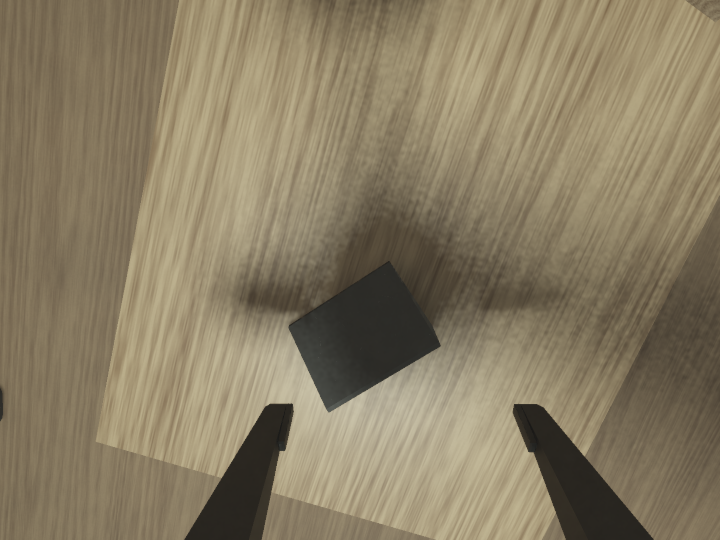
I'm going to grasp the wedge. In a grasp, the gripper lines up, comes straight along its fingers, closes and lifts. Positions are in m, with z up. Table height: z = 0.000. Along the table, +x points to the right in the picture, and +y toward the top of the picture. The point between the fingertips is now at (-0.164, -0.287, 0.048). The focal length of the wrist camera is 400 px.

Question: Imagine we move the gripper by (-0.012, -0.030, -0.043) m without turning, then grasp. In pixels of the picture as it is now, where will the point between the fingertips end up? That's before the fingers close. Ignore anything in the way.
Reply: (368, 413)

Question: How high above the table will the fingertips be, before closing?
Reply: 0.005 m

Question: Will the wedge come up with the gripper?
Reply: No.
